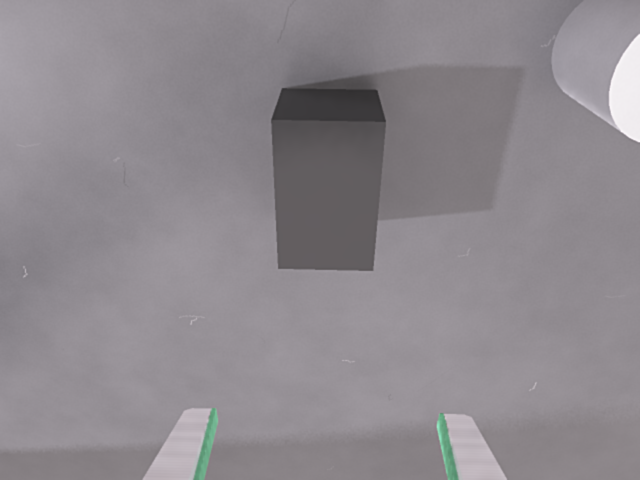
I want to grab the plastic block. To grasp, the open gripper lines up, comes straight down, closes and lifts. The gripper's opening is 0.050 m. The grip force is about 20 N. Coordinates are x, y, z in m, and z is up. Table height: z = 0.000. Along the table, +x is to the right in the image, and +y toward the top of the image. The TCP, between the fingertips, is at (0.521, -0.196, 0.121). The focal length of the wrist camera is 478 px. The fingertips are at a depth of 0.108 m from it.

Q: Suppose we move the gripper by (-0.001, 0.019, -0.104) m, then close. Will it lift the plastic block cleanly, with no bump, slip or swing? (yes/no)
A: yes

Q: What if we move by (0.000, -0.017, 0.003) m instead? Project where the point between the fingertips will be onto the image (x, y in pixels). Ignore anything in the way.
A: (326, 474)

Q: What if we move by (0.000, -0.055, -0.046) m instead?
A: (327, 406)

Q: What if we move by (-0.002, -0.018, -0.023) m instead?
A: (322, 387)

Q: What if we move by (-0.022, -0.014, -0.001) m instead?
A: (237, 448)
